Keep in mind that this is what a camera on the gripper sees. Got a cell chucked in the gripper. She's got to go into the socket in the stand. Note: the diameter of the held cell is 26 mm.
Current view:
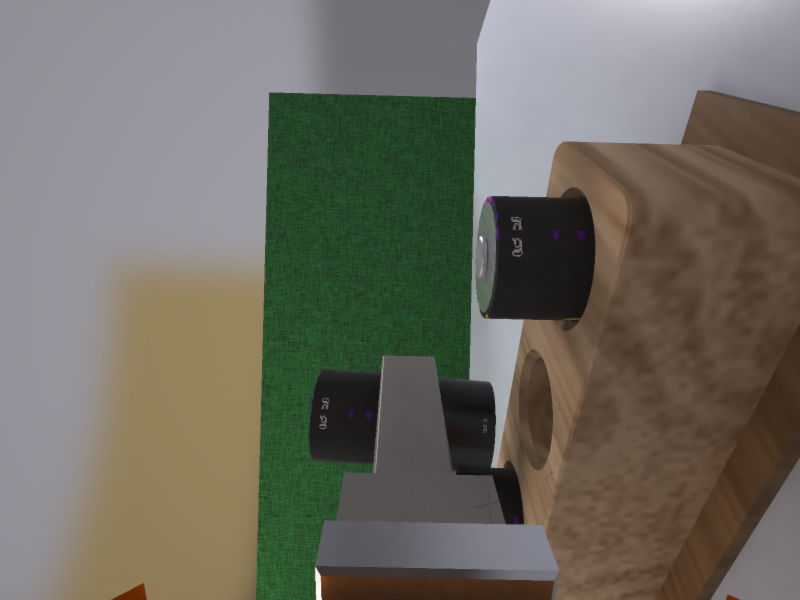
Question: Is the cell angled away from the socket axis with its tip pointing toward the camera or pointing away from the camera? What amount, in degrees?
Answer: Toward, 1°
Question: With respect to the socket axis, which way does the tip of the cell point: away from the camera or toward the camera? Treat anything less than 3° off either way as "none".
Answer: none
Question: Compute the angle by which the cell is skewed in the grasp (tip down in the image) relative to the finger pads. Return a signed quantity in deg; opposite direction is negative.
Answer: 2
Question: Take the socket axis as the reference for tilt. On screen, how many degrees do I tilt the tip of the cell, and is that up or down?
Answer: 3°, up
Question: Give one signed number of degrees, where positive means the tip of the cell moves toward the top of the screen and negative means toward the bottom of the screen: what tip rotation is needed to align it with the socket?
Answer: 3
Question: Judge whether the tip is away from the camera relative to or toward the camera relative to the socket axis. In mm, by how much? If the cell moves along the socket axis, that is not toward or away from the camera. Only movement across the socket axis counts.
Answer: Away, 18.1 mm
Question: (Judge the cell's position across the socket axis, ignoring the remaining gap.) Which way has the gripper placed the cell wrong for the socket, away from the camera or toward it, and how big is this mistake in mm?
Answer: Away from the camera, 18.1 mm.
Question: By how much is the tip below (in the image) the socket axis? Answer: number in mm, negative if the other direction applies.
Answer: 5.1
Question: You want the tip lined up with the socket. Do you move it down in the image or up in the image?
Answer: Up
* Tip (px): [488, 426]
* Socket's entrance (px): [533, 408]
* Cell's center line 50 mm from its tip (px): [317, 413]
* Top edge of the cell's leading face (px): [489, 381]
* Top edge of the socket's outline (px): [531, 357]
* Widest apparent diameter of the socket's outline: 105 px
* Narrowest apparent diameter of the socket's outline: 29 px
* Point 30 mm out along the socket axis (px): [417, 405]
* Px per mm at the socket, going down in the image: 4.0
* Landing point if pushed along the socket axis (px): [517, 427]
